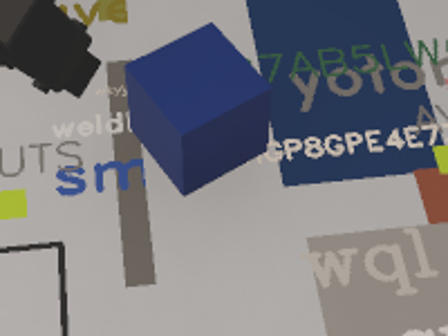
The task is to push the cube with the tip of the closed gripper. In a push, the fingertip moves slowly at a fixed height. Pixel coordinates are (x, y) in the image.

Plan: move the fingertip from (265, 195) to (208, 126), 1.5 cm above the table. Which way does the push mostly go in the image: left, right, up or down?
up

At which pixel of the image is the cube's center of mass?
(197, 109)

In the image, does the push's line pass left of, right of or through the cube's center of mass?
Through it

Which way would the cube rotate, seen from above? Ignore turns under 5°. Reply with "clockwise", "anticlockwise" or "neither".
neither
